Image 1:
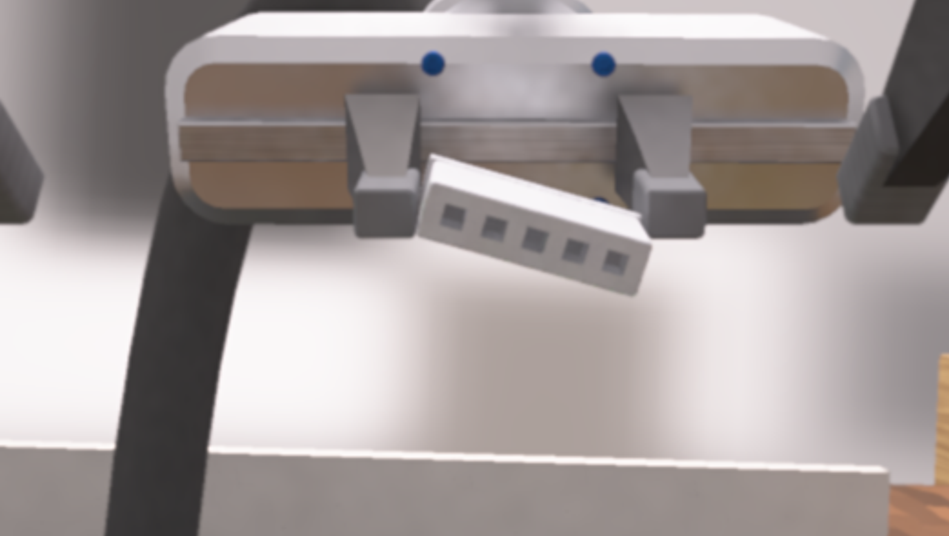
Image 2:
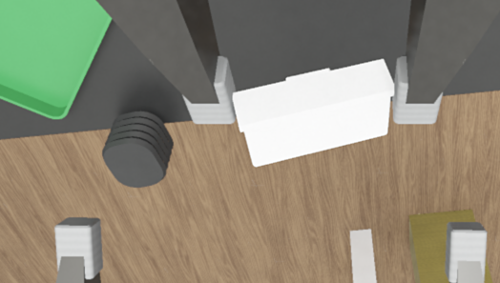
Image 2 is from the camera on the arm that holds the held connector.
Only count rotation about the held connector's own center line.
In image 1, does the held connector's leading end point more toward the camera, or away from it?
Toward

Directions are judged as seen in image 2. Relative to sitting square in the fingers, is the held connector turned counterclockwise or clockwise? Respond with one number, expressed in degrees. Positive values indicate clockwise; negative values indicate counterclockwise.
-16
